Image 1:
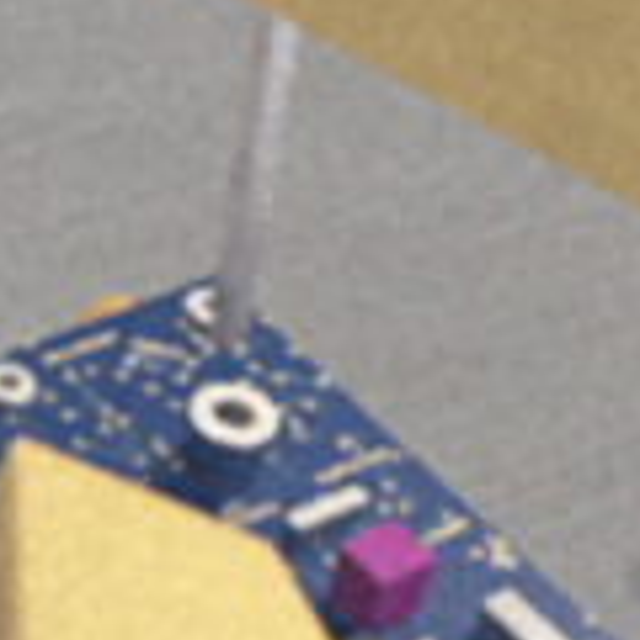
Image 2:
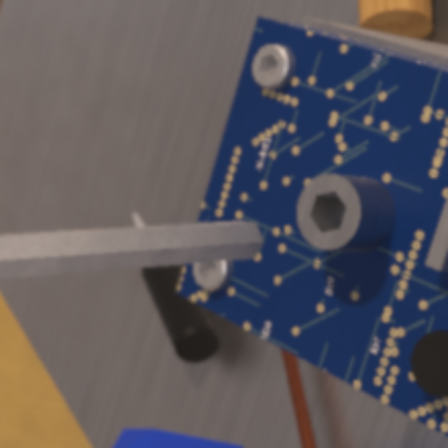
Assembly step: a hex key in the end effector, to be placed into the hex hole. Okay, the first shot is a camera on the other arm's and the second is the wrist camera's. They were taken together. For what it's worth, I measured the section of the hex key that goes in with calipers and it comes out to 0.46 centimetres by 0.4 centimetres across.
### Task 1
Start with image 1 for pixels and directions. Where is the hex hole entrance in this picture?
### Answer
(234, 413)
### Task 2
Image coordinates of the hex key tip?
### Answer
(227, 336)
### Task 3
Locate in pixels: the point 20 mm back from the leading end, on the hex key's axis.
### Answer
(251, 183)
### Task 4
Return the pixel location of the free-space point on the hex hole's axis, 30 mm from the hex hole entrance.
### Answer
(294, 182)
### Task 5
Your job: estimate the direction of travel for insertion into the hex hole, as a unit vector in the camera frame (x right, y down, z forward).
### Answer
[-0.15, 0.73, 0.67]
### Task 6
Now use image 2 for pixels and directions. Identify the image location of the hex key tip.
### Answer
(249, 239)
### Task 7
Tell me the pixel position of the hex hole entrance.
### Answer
(328, 211)
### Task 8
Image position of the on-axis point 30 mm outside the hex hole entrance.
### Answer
(144, 195)
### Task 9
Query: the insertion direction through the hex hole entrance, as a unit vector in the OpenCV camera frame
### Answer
[0.82, 0.07, 0.56]
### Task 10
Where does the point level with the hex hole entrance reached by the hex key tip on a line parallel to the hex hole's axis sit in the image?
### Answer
(318, 244)
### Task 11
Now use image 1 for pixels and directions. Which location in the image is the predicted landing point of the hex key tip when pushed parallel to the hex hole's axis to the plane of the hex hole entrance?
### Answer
(205, 426)
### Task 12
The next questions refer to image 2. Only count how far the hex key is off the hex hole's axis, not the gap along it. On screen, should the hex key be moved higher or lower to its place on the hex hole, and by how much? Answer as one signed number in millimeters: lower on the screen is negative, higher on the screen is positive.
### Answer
+3.8 mm
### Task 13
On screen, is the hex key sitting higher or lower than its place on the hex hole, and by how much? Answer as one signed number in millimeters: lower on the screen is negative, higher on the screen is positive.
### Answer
-3.8 mm
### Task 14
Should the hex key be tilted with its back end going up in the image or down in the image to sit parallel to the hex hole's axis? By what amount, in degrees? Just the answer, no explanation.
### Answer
5.4 degrees up
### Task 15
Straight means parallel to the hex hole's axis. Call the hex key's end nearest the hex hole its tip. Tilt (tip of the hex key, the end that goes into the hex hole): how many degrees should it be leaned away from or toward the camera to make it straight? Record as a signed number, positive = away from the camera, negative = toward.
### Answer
1.7°
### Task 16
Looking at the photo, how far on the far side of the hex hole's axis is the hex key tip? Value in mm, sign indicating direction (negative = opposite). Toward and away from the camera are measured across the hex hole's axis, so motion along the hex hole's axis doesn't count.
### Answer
1.0
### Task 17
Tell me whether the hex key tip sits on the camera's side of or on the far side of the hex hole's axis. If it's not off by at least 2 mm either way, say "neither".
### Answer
neither
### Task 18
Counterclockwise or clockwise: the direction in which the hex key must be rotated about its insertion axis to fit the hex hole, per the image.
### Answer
counterclockwise
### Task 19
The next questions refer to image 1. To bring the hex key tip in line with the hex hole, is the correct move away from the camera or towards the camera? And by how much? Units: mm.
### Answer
3.0 mm away
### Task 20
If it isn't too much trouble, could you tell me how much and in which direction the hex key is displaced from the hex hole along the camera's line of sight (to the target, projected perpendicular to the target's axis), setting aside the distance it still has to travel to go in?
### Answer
3.0 mm toward the camera
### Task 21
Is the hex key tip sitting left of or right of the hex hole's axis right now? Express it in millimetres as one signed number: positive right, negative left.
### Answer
-2.5
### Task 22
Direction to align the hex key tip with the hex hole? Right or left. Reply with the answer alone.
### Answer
right
